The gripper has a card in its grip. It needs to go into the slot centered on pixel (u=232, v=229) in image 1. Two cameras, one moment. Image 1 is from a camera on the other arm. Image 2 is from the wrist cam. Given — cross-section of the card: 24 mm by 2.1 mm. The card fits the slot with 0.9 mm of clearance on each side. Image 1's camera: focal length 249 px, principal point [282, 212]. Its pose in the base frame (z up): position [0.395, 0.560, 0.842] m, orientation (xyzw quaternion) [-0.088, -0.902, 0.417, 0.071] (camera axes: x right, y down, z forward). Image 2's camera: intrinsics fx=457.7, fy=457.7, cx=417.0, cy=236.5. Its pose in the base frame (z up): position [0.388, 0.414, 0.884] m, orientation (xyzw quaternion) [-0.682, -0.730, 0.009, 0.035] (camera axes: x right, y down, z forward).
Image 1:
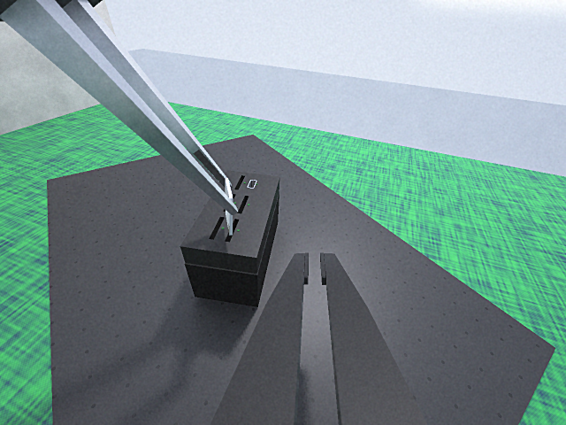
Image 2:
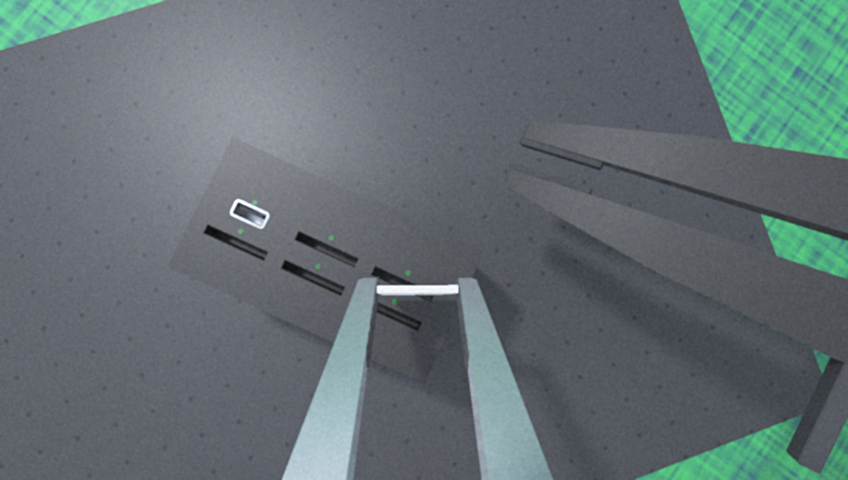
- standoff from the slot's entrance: 10.4 mm
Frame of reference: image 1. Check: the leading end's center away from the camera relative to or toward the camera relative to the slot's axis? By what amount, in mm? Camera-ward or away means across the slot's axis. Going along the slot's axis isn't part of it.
toward, 4.5 mm
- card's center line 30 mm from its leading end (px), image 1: [228, 190]
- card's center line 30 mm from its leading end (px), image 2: [417, 289]
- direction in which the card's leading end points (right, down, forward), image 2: [-0.03, 0.14, 0.99]
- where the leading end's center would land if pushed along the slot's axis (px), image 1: [229, 234]
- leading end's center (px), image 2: [415, 291]
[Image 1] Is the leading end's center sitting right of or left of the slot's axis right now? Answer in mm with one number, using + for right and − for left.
-2.1
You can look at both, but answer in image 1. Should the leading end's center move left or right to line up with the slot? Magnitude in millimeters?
right, 2.1 mm
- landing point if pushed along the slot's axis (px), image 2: [414, 290]
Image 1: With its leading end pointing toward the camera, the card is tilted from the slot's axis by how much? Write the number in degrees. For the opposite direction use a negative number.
1
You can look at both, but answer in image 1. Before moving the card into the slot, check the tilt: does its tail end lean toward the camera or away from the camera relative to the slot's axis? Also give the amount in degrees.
away, 1 degree
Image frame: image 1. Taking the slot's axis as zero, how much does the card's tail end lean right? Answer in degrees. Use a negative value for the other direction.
5
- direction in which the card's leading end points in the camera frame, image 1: [-0.13, 0.78, 0.61]
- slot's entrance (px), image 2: [403, 284]
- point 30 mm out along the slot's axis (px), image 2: [403, 288]
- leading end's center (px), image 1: [228, 224]
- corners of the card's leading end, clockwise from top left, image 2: [382, 289], [447, 288], [447, 294], [382, 294]
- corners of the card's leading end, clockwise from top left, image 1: [225, 214], [228, 213], [232, 235], [229, 235]
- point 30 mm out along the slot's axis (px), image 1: [229, 198]
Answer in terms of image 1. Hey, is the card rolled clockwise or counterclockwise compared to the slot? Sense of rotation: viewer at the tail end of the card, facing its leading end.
counterclockwise
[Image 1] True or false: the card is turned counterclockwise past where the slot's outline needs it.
True
